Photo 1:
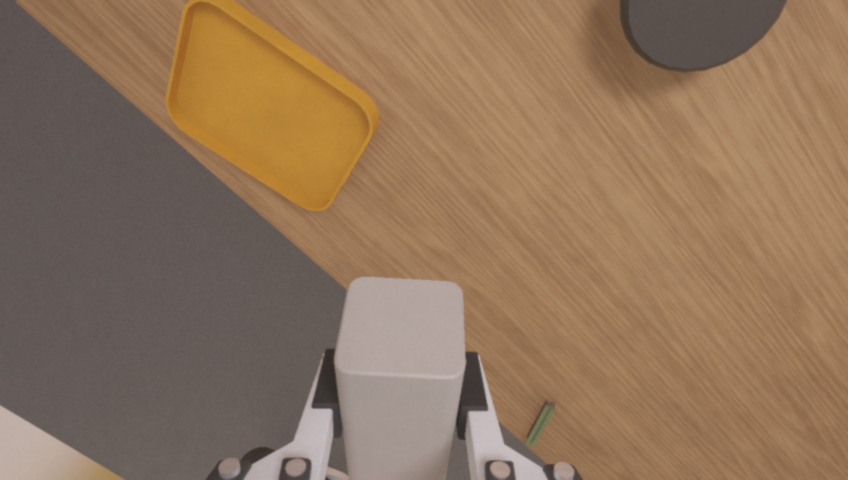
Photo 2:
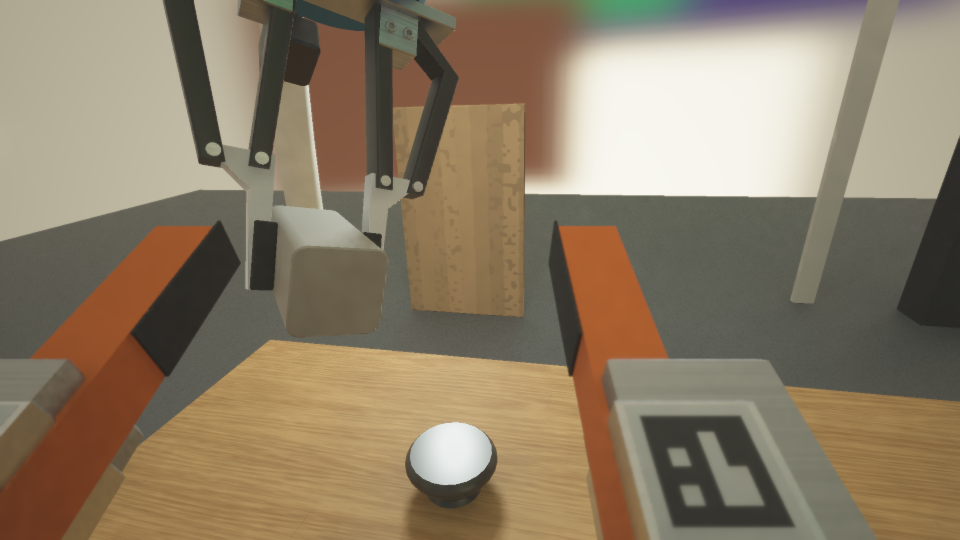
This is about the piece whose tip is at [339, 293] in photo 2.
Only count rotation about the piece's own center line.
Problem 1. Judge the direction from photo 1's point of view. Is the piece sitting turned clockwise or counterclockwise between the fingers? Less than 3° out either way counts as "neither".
neither
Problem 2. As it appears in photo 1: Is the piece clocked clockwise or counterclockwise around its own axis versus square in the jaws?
Clockwise
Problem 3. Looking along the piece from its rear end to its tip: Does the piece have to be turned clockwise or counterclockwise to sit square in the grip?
Counterclockwise
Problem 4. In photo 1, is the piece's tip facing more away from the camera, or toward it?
Away
